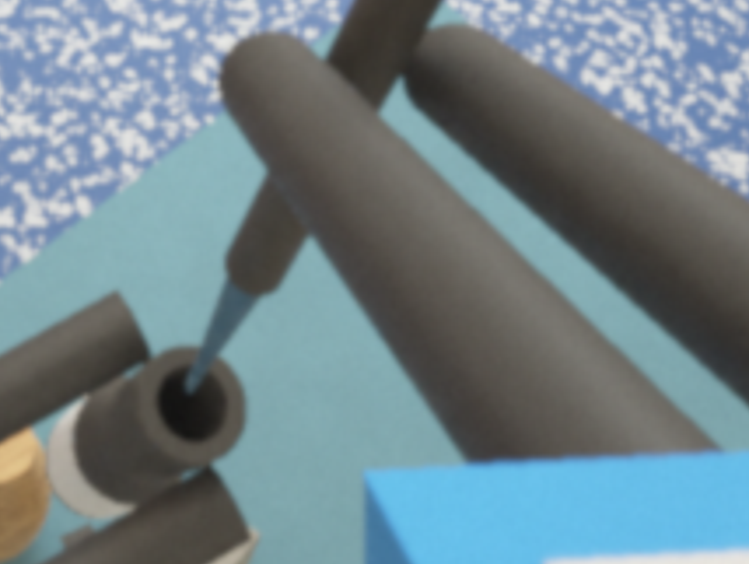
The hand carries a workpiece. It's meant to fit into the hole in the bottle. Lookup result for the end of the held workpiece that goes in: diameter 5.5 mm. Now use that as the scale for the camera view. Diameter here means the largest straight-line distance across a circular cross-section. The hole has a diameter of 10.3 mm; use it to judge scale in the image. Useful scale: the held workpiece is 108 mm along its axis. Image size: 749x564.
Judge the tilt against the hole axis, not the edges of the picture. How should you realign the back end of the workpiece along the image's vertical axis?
Tilt it down
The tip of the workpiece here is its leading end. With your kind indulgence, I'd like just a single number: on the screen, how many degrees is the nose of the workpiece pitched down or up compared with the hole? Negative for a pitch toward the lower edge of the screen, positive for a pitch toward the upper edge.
-17°
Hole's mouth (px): (192, 403)
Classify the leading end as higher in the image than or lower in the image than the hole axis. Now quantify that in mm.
2 mm higher
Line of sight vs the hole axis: 14°
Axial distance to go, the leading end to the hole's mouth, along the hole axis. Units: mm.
Hard to tell from nearly end-on: probably 0 to 8 mm. A look from the side would settle it.
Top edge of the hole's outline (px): (189, 364)
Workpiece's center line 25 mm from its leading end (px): (234, 303)
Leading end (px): (189, 388)
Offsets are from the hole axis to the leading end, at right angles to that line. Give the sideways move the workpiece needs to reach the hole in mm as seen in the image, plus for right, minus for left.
+1 mm
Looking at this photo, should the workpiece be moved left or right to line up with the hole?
It should be moved right.
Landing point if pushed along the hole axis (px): (185, 390)
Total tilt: 17°
